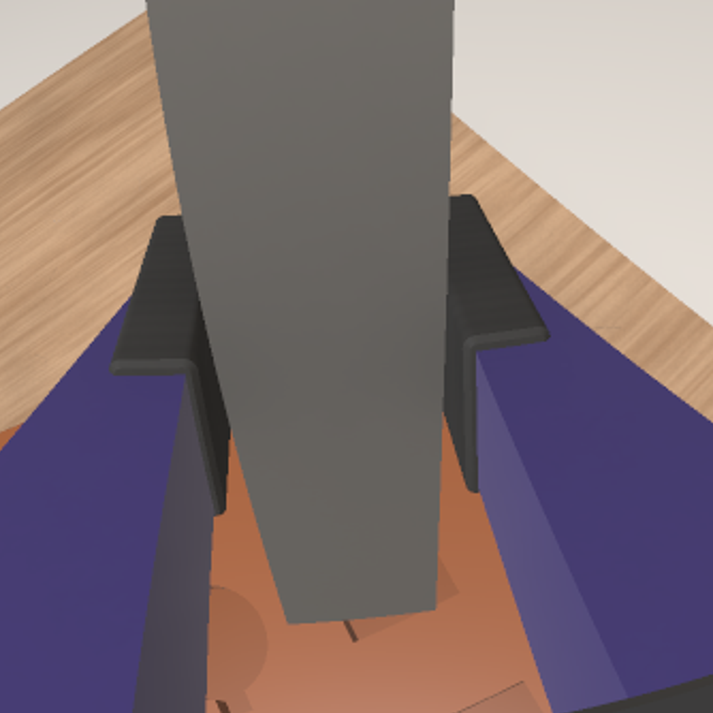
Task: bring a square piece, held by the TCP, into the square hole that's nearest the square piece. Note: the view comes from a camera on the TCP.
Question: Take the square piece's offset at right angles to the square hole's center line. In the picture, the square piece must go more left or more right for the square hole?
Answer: More left
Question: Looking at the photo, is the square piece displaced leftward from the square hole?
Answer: No
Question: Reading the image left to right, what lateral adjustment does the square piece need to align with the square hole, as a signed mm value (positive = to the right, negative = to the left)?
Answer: -4.6 mm
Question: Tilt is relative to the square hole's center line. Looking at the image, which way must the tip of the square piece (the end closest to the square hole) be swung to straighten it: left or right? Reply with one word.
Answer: right
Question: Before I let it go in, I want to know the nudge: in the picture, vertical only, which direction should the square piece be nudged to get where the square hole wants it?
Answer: Up
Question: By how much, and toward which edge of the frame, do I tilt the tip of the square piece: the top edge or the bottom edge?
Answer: 18° toward the top edge
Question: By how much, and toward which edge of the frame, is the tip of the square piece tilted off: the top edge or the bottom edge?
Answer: 18° toward the bottom edge
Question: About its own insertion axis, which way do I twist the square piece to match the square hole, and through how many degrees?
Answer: Counterclockwise, through 15 degrees.
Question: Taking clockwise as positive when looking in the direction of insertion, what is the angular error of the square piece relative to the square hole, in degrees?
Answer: 15°
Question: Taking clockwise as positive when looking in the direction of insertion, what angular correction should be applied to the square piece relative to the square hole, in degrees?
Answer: -15°
